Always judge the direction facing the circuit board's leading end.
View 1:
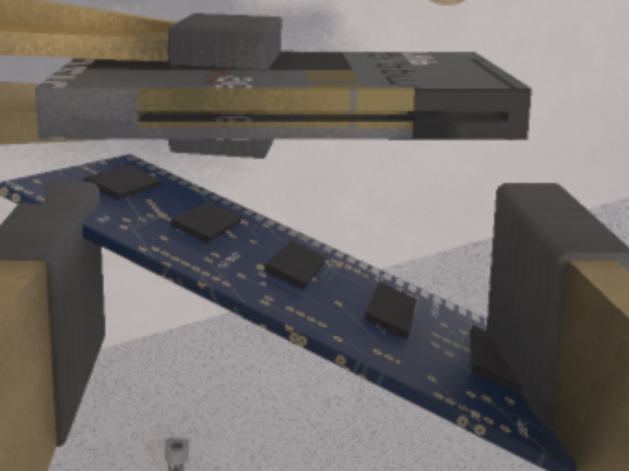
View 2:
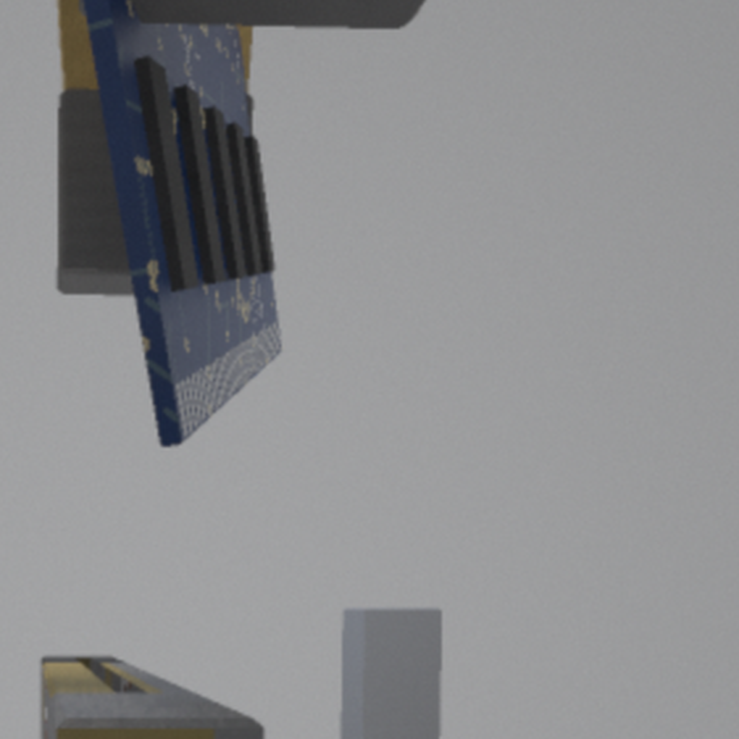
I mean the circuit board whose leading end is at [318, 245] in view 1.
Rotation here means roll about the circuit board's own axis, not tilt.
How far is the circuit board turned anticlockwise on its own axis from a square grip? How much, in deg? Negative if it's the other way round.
22
